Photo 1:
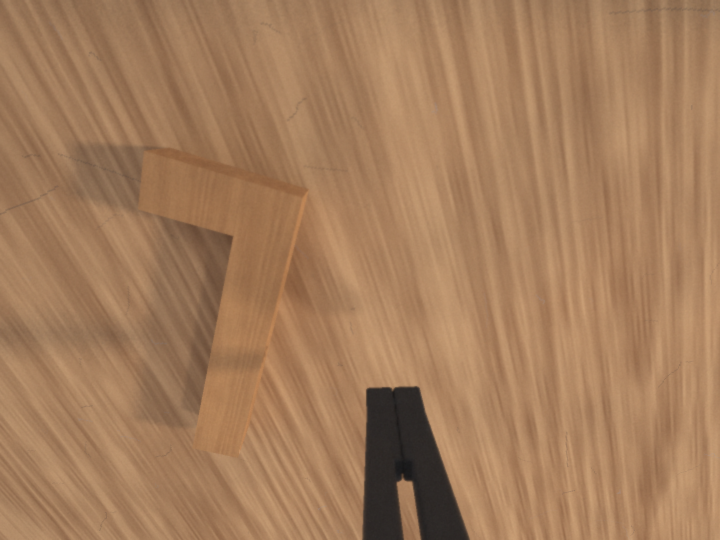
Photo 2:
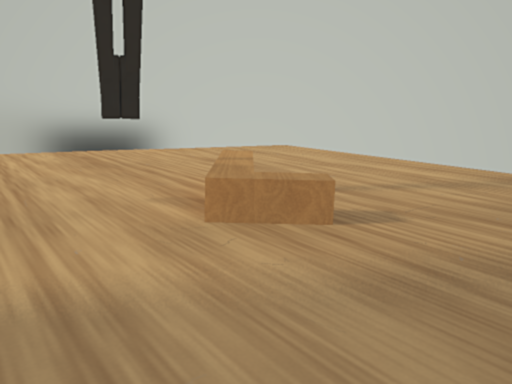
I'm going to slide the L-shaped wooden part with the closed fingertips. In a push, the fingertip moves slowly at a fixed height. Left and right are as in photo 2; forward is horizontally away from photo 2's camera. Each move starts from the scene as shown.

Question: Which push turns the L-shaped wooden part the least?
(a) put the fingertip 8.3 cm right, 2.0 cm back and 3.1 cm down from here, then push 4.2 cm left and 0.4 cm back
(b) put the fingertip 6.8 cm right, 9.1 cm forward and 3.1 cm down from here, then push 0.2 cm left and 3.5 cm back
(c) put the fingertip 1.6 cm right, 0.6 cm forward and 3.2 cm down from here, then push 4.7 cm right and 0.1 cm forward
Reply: (b)

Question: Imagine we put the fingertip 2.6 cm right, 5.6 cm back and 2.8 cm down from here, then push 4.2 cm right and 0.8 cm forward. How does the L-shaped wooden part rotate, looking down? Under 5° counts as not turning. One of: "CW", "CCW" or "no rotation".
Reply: CCW

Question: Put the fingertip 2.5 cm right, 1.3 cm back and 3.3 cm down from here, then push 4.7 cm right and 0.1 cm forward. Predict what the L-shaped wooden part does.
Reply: It slides, and turns counterclockwise by about 25° (seen from above).
